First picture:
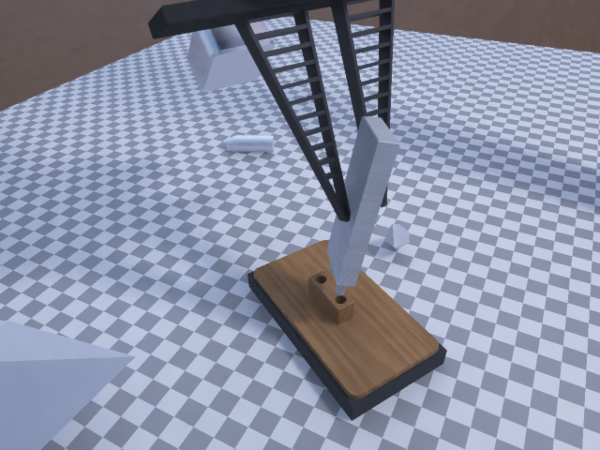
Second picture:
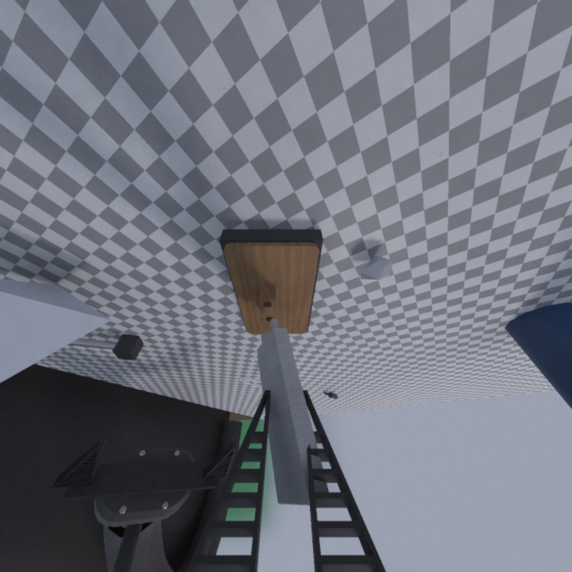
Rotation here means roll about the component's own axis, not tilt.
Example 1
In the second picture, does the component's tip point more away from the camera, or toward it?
Away
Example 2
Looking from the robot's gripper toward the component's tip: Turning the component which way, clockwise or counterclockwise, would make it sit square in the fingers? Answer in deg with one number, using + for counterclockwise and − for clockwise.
26
